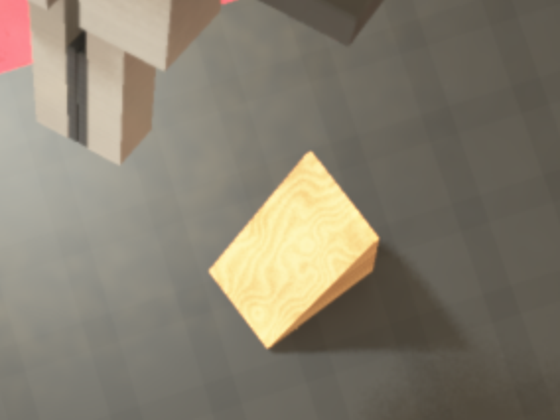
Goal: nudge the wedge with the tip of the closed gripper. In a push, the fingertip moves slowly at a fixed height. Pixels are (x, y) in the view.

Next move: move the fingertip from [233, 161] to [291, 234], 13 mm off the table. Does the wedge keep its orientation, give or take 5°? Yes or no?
Yes
